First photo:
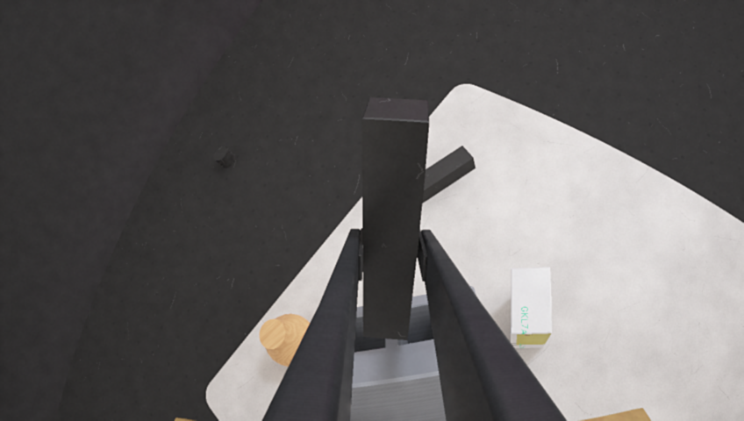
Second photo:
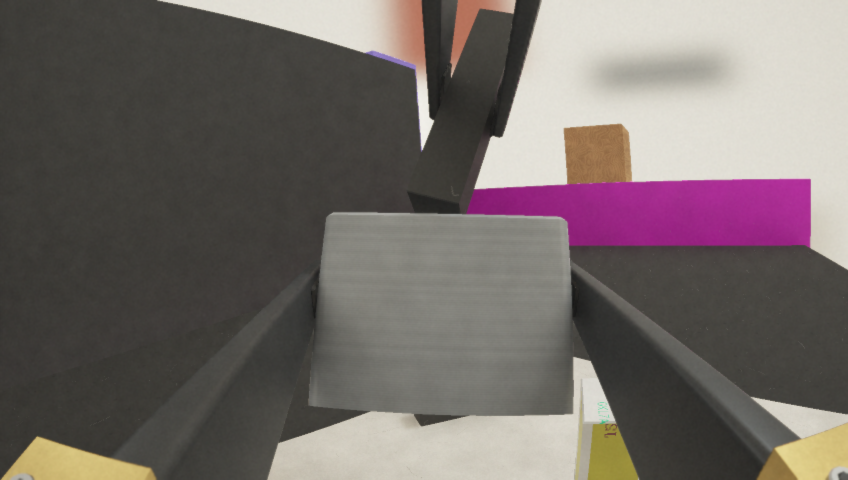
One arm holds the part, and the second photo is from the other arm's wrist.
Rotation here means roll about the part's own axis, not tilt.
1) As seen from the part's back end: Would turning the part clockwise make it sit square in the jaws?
no
